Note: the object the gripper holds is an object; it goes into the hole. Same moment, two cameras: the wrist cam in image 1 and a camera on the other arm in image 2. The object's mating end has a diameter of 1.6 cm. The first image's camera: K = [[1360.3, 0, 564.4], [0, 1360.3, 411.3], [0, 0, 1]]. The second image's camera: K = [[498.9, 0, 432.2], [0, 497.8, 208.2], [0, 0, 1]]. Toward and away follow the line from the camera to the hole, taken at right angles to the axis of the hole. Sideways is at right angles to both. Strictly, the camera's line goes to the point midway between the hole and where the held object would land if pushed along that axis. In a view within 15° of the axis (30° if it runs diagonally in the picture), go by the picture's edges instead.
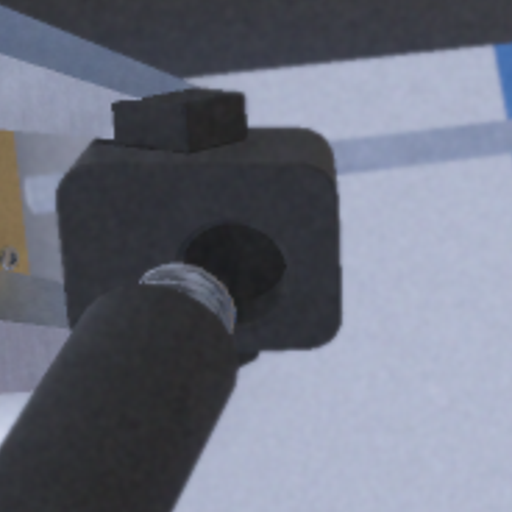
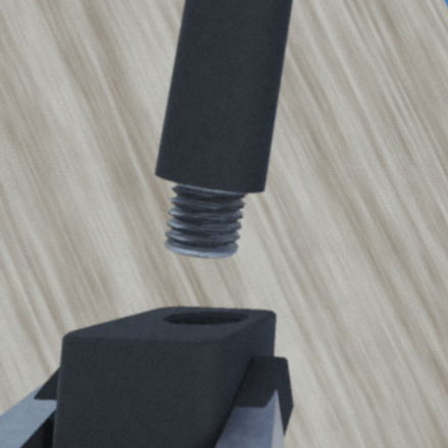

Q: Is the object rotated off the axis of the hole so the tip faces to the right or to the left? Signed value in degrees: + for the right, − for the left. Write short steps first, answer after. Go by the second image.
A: Tip at [201, 248]
50 mm back along its center line: [236, 29]
If it were straight, that would be at [216, 36]
The difference has a component of 19.4 px to the right
At about 4.84 px/mm, that's 19.4 / 4.84 = 4.0 mm
Its rear end leans asin(4.0 / 50) = 5° that way, so its tip points to the left
Answer: -5
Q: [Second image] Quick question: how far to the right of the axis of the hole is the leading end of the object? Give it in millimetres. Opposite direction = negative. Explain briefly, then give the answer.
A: Tip at [201, 248], hole at [207, 317]
Gap along the axis ≈ 16.7 mm
Pushed straight in, it lands at [196, 322]
Its miss has a component of 10.8 px to the left
Scale that way ≈ 4.69 px/mm
Offset = 10.8 / 4.69 = 2.3 mm
Answer: -2.3
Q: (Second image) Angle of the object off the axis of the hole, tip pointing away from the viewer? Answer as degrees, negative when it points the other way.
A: 13
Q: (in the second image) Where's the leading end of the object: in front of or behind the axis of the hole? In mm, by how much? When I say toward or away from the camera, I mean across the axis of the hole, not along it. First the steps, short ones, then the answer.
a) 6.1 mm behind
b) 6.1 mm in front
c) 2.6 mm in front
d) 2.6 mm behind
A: The second image: tip at [201, 248], hole at [207, 317]
The first image: tip at [184, 308], hole at [234, 276]
Let g be the gap along the axis, d the offset away from the second image's camera, and s the offset to the right in the second image
s ≈ -2.3 mm
In the second image it looks 15.5 mm out along the axis: 0.99 g + 0.16 d = 15.5
In the first image it looks -6.3 mm across the axis (right is positive): 0.82 d + 0.58 s = -6.3
Solving: g = 16.6 mm, d = -6.1 mm
Answer: b
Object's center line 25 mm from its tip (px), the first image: [138, 390]
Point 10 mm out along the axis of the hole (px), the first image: [231, 293]
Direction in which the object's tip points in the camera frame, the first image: [0.01, -0.51, 0.86]
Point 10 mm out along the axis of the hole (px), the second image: [210, 276]
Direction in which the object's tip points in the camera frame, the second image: [-0.21, 0.97, 0.11]
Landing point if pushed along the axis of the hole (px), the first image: [192, 278]
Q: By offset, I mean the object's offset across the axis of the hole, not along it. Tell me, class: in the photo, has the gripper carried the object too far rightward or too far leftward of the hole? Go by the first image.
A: It has carried it too far leftward.
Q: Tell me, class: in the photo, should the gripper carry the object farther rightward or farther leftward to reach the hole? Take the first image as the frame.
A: It should carry it farther rightward.
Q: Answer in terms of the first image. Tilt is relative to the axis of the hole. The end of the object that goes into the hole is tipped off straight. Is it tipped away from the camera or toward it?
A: toward
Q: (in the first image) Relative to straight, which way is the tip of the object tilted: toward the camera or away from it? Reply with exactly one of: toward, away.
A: toward
